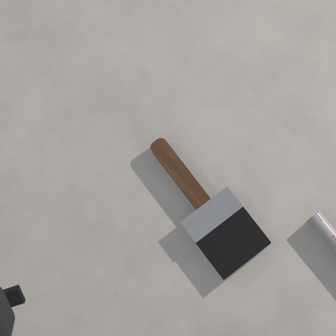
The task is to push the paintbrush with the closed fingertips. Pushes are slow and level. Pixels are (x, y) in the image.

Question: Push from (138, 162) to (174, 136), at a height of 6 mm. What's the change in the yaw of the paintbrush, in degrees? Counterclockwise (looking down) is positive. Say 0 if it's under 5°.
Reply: -20
